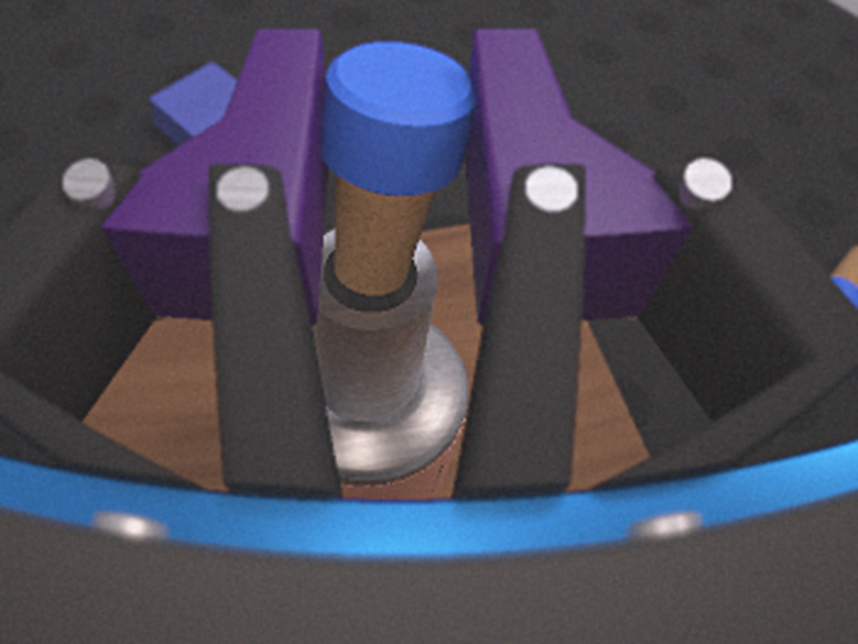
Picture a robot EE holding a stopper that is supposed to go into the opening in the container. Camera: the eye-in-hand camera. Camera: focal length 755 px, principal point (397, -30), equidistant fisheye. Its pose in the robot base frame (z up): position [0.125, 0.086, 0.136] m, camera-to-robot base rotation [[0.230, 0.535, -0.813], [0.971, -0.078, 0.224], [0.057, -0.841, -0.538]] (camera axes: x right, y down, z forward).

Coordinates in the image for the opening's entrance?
(370, 273)
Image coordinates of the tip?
(370, 268)
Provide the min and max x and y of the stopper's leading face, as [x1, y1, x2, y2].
[334, 244, 407, 295]
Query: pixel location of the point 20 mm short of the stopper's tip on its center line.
(390, 151)
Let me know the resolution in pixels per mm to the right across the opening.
7.4
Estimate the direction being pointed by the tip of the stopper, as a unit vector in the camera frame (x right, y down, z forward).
[-0.14, 0.92, 0.37]
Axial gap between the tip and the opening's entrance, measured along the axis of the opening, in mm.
1.1 mm
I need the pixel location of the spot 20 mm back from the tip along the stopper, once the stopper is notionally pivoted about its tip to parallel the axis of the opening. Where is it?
(376, 170)
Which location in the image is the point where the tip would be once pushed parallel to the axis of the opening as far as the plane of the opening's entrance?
(370, 273)
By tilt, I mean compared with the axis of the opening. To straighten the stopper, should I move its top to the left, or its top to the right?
Top to the left
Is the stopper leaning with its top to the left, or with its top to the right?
Top to the right
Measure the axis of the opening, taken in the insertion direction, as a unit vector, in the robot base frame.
[0.00, 0.00, -1.00]
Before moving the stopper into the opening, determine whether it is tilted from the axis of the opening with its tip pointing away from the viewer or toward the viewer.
toward
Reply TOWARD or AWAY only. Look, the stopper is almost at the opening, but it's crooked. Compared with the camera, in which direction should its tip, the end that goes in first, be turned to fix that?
AWAY
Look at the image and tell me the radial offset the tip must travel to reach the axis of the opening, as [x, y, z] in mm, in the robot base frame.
[0.0, 0.0, 0.0]
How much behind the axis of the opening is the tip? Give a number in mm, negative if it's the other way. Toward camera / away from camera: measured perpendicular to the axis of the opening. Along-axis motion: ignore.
0.0
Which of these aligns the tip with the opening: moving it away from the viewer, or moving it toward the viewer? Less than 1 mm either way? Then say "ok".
ok
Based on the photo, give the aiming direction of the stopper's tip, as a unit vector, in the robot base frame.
[0.16, -0.12, -0.98]
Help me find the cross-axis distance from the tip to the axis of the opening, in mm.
0.0 mm
